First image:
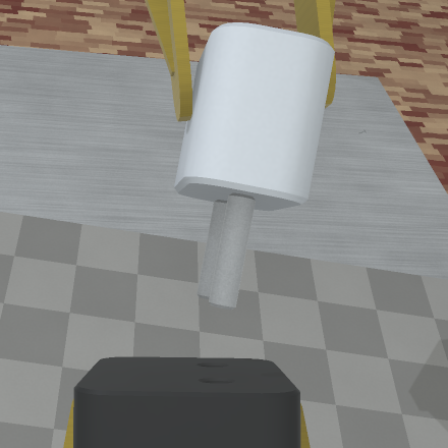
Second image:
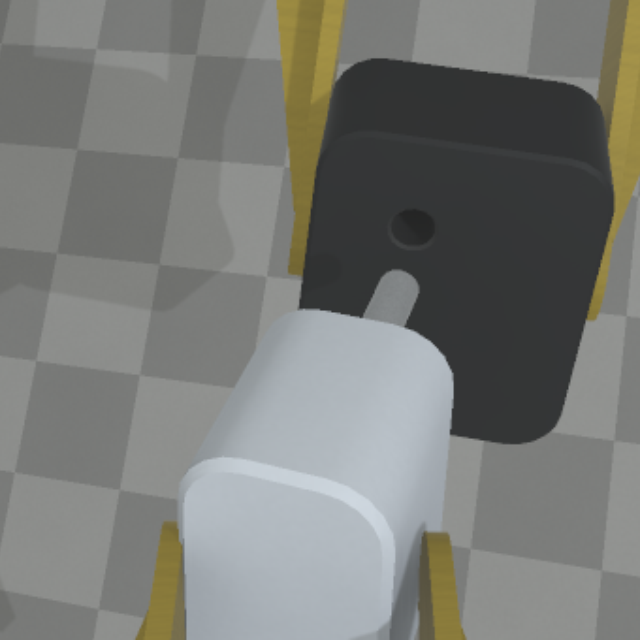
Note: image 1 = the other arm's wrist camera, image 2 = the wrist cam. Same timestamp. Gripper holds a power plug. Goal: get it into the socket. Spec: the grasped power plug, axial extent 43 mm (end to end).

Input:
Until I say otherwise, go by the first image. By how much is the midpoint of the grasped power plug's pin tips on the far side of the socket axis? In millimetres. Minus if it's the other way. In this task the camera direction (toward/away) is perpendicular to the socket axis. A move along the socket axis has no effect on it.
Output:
0.0

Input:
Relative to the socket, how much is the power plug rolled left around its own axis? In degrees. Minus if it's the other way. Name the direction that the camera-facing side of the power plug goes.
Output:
-5

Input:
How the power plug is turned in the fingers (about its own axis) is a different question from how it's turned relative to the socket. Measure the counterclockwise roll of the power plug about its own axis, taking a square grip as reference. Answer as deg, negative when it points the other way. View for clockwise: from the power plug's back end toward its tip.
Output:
0
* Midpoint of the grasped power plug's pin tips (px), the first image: (214, 303)
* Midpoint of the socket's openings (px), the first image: (214, 372)
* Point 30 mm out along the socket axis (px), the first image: (214, 195)
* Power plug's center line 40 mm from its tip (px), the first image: (256, 74)
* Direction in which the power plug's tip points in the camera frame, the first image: [-0.19, 0.98, -0.04]
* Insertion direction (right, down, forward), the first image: [0.00, 1.00, -0.07]
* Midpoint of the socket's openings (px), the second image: (401, 295)
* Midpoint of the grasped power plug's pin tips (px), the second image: (395, 354)
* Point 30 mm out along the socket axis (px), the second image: (385, 463)
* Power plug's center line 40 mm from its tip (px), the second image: (289, 601)
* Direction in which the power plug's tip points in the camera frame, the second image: [0.36, -0.47, 0.80]
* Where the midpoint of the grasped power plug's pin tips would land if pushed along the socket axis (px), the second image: (401, 295)
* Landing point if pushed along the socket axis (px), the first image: (214, 372)
